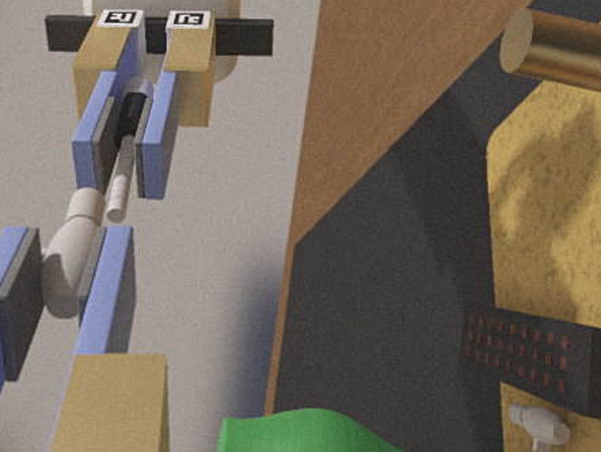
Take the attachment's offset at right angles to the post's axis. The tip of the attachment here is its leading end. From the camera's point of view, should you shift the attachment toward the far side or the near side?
The far side
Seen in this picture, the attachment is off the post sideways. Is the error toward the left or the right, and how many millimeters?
Toward the left, 8 mm
